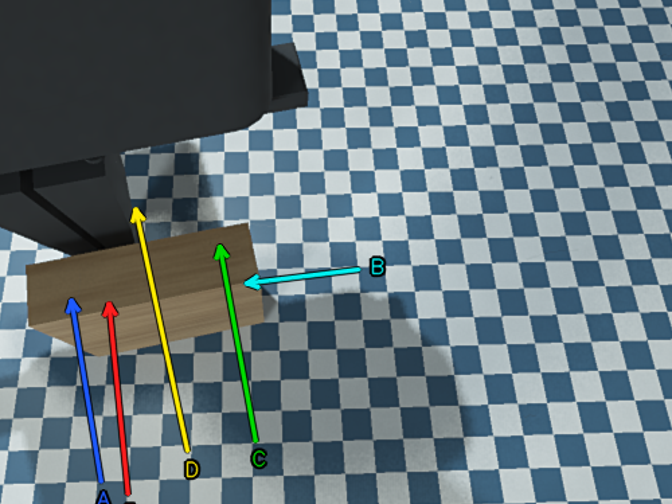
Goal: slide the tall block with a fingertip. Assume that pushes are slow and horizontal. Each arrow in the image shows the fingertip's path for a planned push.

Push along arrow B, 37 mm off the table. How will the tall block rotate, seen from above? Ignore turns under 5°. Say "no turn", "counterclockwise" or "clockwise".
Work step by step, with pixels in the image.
The push goes from [358, 269] to [246, 283].
In the image, it goes mostly left.
The center of mass is at [163, 298]. Projected to the push's height, it's at [159, 292].
The push's line passes through the center of mass.
Pushing left, through the center of mass, slides it with almost no turn.
Answer: no turn
